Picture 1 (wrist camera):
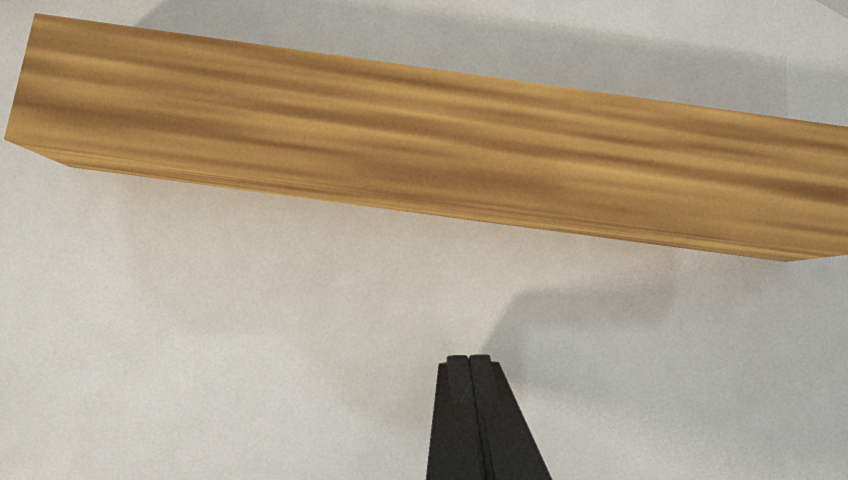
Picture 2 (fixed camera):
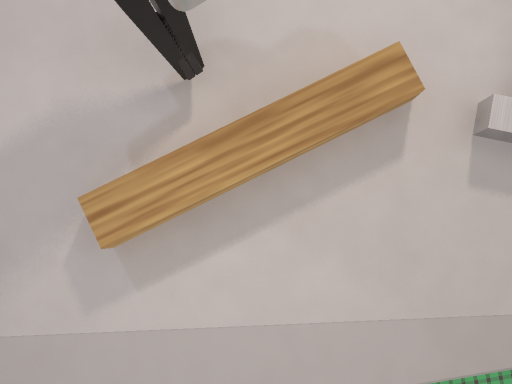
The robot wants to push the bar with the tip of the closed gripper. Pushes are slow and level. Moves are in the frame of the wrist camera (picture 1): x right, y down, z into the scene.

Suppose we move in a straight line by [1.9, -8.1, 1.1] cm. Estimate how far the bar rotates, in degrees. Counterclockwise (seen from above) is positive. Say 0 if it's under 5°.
23

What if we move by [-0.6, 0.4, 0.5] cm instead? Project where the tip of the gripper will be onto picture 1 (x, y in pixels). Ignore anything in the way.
[442, 387]

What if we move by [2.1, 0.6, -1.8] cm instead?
[565, 422]
